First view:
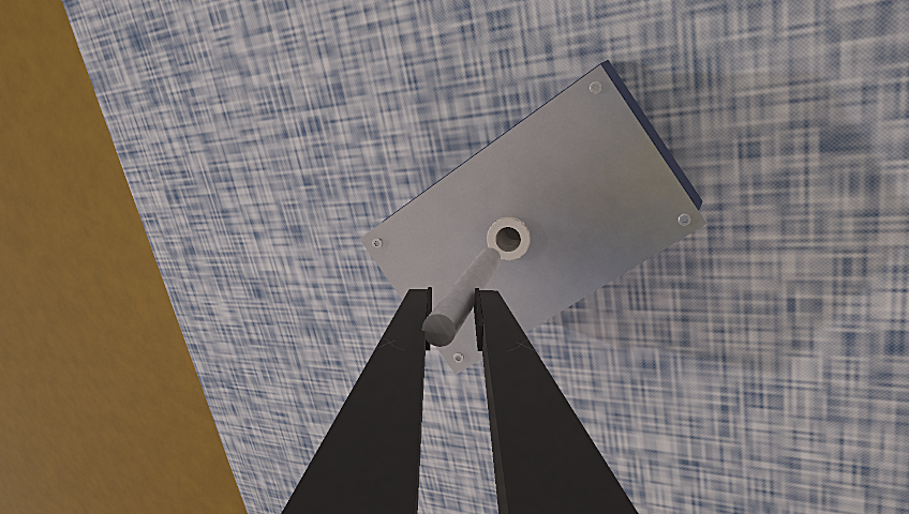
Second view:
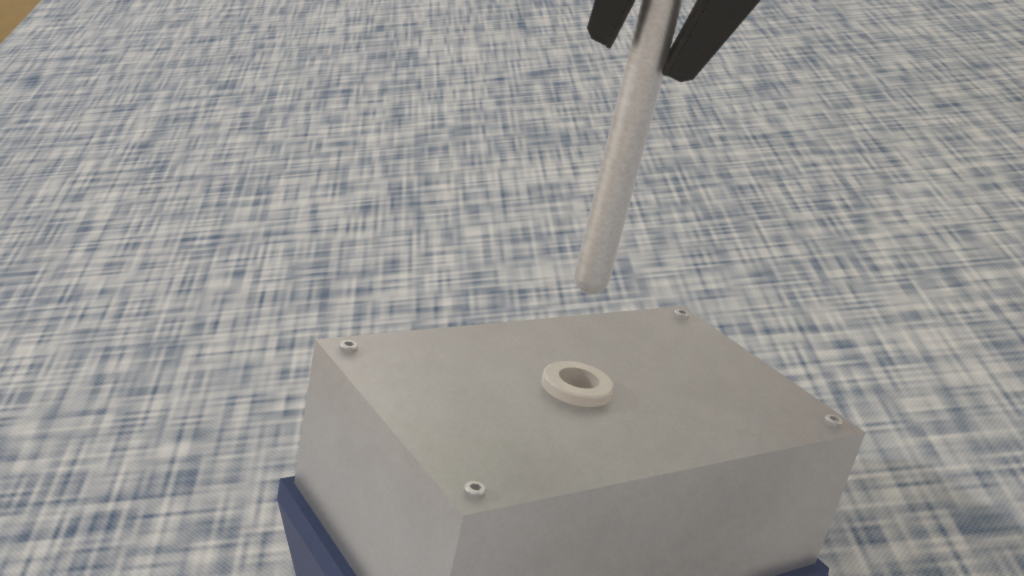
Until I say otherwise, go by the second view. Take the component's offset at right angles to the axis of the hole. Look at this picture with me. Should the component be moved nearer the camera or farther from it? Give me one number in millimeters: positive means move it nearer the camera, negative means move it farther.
-2.3 mm
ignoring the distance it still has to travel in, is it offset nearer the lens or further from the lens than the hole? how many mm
nearer the lens, 2.3 mm
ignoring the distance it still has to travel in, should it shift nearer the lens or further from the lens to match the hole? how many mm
further from the lens, 2.3 mm
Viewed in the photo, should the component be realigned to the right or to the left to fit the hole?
Right
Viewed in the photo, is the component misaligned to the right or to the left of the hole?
Left
